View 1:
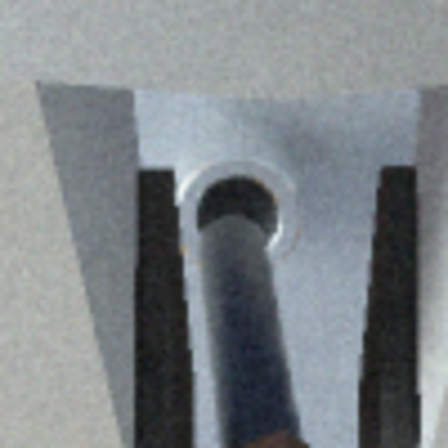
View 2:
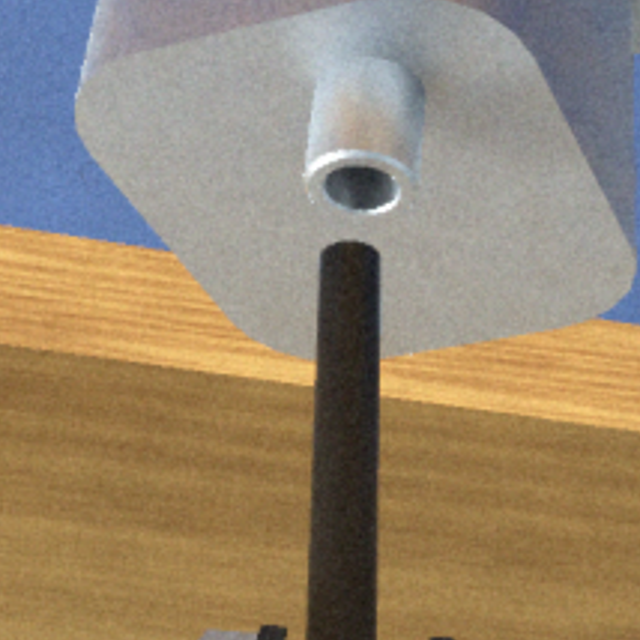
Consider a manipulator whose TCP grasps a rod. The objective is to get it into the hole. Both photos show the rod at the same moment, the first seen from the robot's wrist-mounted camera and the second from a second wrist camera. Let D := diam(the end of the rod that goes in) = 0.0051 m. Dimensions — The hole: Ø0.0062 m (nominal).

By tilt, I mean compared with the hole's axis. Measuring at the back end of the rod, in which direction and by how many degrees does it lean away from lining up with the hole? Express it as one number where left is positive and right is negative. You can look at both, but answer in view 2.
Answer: -3.5°
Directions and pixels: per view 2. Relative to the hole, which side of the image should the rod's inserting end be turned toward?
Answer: Right
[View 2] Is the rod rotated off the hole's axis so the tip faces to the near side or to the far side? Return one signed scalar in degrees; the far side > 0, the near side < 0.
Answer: 0.6
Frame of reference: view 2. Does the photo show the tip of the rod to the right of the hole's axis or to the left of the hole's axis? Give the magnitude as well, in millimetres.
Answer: left, 0.3 mm
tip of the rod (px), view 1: (232, 249)
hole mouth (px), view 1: (237, 218)
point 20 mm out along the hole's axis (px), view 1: (234, 309)
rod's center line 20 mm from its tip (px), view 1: (246, 344)
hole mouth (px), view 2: (360, 190)
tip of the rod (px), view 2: (350, 259)
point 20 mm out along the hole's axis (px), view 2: (341, 393)
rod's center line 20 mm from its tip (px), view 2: (345, 473)
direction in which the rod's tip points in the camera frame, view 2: [-0.02, -0.80, 0.61]
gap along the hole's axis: 7.2 mm
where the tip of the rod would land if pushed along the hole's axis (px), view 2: (357, 190)
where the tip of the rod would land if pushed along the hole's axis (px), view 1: (233, 218)
